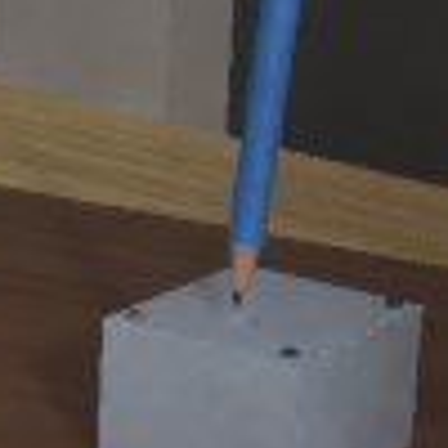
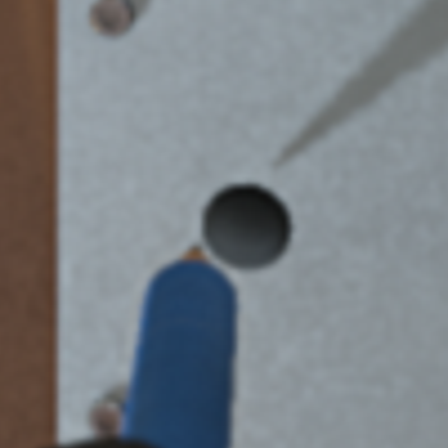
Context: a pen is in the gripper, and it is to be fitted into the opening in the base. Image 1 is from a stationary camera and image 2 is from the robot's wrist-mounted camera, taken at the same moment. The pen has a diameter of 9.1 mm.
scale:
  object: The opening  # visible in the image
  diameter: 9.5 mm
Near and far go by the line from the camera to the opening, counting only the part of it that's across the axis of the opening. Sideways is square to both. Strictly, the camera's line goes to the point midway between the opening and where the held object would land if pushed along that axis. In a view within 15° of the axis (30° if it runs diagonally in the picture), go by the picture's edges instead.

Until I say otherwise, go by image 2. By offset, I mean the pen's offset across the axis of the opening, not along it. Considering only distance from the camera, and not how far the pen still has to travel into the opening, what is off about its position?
It is too far from the camera
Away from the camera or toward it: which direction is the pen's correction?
Toward the camera.
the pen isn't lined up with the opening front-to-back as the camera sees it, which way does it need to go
forward, toward the camera
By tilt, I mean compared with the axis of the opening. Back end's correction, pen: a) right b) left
b
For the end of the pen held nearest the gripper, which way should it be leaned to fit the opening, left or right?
left
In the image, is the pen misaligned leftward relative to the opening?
Yes
